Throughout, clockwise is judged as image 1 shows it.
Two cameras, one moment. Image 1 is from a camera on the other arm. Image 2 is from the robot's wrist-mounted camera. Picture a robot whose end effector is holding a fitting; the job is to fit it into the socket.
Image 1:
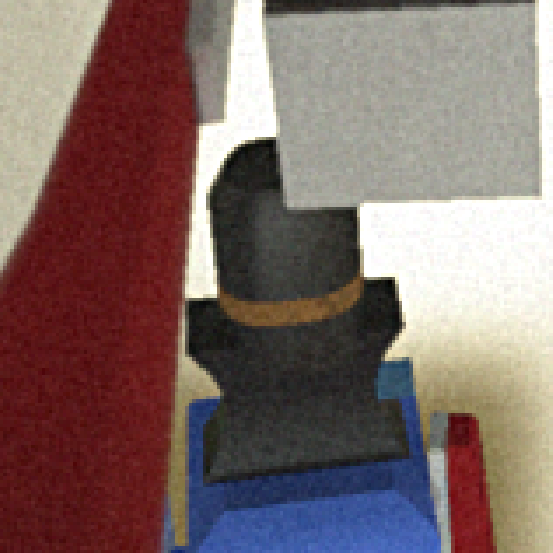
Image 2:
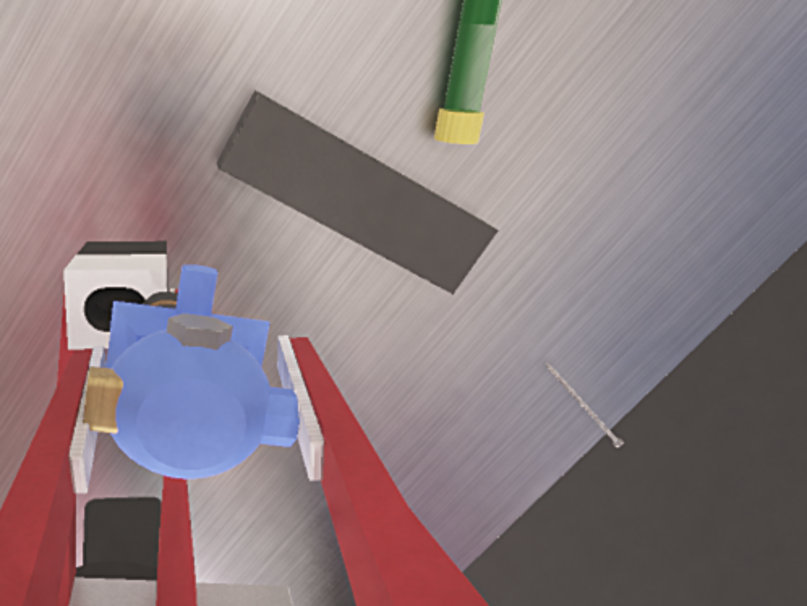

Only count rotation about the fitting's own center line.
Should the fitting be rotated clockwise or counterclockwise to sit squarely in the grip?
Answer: clockwise
